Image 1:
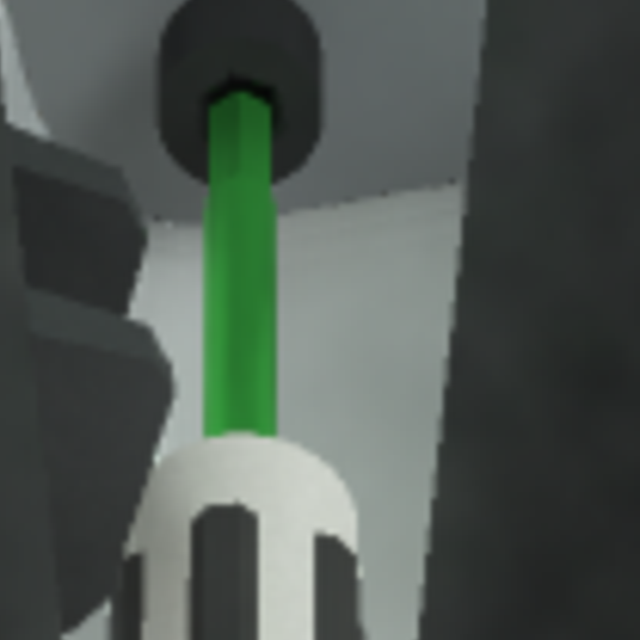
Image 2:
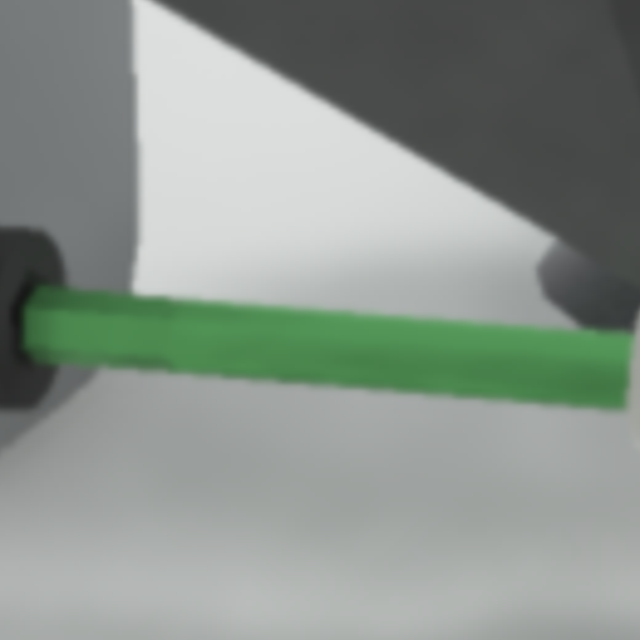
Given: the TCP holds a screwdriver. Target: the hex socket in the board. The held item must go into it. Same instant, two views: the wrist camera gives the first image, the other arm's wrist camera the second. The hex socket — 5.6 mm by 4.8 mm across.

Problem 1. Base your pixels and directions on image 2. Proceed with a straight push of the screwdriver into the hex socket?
No. Turn the screwdriver 11.7° counterclockwise, as seen from its tail end. Then slide it straight in.
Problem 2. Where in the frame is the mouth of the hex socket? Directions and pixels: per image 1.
(240, 116)
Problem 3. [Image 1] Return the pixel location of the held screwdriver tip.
(240, 120)
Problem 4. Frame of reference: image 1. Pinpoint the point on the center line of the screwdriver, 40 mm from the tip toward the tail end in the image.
(240, 505)
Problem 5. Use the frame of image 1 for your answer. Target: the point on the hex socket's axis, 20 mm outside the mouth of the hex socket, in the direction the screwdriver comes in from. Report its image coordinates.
(240, 297)
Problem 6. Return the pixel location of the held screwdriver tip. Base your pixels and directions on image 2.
(33, 323)
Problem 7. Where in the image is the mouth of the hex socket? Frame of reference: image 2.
(31, 320)
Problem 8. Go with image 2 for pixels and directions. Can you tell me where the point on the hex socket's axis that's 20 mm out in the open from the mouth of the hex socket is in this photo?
(336, 345)
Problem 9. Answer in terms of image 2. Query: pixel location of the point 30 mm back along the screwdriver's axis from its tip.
(494, 361)
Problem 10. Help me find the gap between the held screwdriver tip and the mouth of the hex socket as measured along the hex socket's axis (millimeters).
0.1 mm
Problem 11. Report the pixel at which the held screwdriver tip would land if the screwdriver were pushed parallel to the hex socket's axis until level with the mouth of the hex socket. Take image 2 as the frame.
(31, 323)
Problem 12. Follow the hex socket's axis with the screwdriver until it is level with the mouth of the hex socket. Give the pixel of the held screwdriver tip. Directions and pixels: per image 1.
(240, 119)
